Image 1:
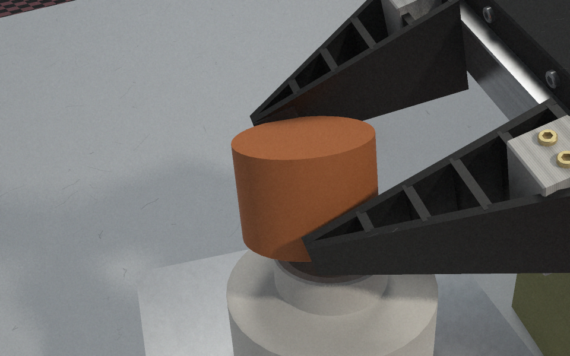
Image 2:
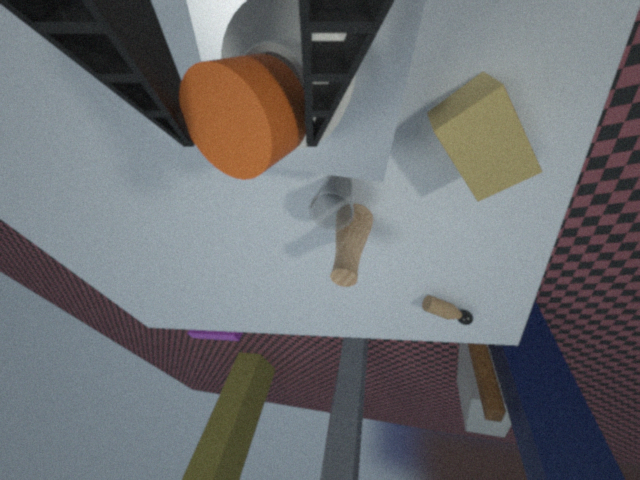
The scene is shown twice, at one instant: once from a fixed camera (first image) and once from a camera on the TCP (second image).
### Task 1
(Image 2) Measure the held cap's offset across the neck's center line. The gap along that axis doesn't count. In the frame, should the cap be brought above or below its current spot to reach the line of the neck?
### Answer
Above
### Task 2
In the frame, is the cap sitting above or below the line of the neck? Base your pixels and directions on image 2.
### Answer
Below
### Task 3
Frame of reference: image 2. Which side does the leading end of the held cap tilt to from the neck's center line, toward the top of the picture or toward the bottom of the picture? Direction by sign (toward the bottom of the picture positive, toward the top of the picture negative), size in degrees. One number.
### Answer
1
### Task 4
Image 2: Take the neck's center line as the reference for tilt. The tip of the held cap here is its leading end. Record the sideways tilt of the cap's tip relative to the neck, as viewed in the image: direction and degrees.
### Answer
Right, 12°
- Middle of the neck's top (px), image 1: [330, 246]
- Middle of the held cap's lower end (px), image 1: [310, 230]
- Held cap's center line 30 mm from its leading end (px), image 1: [302, 137]
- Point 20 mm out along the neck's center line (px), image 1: [329, 193]
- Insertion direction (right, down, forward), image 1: [0.05, 0.84, 0.53]
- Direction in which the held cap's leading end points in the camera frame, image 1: [0.09, 0.93, 0.34]
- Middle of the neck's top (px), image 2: [273, 91]
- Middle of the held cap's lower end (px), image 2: [268, 109]
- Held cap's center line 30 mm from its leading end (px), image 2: [225, 128]
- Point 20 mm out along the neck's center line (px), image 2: [256, 102]
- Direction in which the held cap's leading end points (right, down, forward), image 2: [0.41, -0.60, 0.68]
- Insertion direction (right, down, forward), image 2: [0.21, -0.66, 0.72]
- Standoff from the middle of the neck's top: 8 mm
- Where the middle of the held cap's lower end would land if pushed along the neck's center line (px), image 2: [274, 105]
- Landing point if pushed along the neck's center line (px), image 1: [311, 250]
